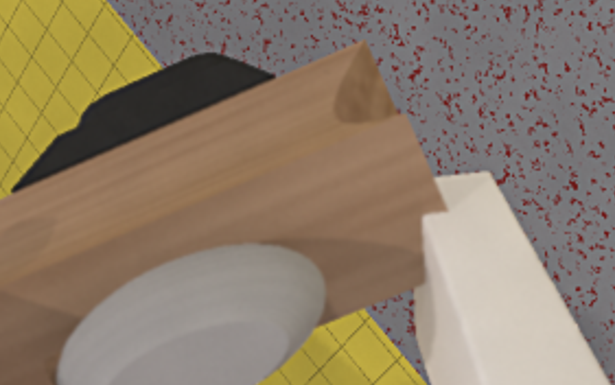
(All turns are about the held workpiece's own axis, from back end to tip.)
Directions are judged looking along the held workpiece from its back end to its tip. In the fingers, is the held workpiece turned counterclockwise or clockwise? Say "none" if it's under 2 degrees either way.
counterclockwise

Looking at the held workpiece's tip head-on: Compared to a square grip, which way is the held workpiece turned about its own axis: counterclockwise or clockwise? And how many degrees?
18 degrees clockwise

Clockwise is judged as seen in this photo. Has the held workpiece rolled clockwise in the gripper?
no
